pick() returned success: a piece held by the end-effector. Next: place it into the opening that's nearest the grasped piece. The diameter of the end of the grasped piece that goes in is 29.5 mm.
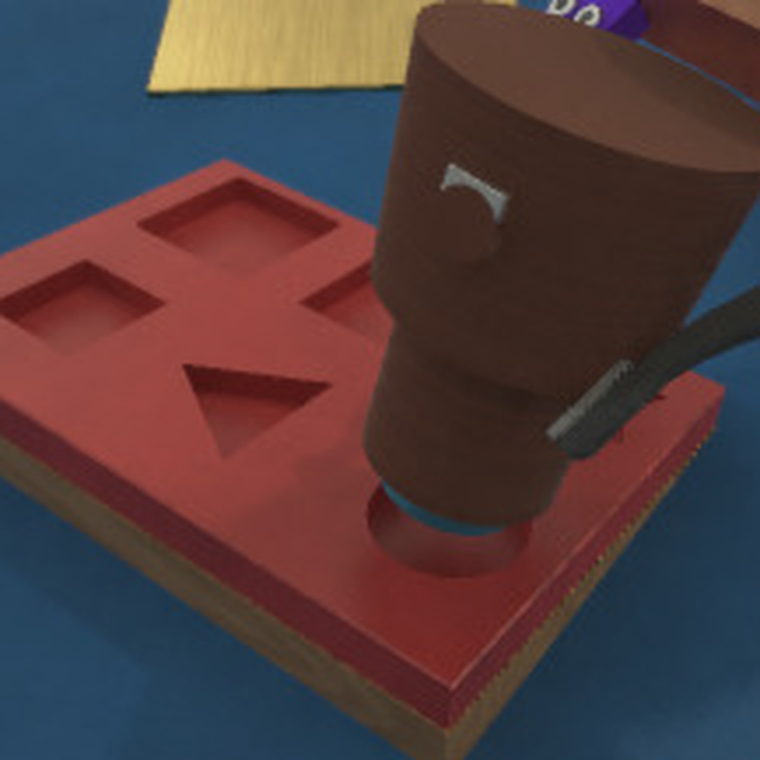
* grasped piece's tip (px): x=451, y=484
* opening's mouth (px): x=450, y=515
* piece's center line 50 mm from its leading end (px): x=537, y=253
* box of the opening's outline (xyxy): [366, 460, 532, 577]
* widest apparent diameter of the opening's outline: 166 px
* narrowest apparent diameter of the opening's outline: 116 px
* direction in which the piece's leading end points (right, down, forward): [-0.29, 0.75, 0.60]
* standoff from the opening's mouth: 10 mm
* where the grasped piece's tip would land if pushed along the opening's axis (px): x=447, y=520

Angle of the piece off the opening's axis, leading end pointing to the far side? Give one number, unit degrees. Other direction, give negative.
-4

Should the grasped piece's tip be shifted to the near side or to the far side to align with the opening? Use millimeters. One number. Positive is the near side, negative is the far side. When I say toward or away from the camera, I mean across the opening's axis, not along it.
-1

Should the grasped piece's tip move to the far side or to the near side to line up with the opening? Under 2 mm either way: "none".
none

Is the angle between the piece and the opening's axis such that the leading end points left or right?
left

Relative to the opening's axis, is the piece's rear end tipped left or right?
right
